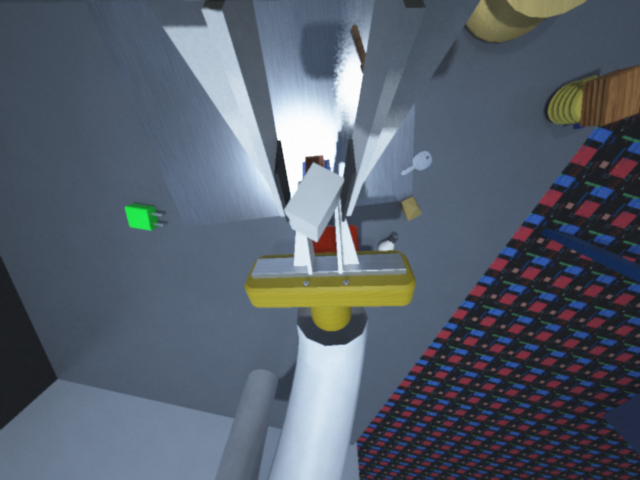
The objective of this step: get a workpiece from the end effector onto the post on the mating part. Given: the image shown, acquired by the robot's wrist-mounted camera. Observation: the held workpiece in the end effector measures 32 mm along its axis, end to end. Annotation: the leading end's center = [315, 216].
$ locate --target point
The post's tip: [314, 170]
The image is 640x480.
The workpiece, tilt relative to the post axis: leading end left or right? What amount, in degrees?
left, 6 degrees
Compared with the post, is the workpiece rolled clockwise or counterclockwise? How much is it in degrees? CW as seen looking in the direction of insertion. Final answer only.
clockwise, 30 degrees
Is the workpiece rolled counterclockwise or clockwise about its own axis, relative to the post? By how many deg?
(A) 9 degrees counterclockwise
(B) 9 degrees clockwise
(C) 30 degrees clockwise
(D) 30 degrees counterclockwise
C
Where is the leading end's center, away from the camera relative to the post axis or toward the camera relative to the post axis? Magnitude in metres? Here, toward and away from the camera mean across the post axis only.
toward, 0.0321 m
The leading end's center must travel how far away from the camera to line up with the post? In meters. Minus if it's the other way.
0.0321
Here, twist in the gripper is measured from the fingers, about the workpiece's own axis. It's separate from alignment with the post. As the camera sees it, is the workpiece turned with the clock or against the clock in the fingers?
with
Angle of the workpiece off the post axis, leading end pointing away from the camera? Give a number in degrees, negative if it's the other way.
6
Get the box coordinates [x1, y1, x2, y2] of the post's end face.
[304, 154, 324, 186]
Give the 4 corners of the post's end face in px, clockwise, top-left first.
[304, 156], [323, 154], [324, 184], [304, 186]
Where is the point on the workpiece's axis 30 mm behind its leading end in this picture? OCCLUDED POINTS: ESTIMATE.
[315, 195]
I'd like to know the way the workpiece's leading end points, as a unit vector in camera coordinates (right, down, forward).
[0.00, 0.21, 0.98]
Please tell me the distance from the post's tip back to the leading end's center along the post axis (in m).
0.0020 m
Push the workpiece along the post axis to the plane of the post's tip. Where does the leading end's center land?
[315, 217]
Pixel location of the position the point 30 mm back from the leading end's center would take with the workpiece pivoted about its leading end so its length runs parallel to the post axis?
[307, 192]
